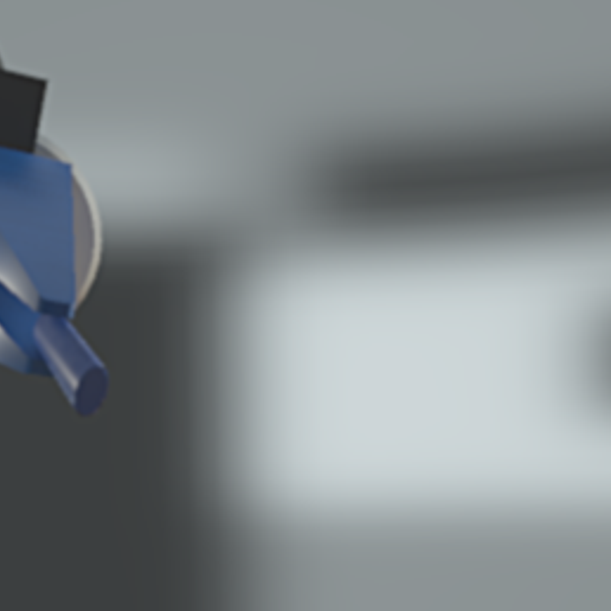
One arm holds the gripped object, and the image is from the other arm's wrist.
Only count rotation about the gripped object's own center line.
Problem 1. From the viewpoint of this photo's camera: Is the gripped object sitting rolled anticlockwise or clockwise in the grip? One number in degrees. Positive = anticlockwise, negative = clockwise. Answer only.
-7
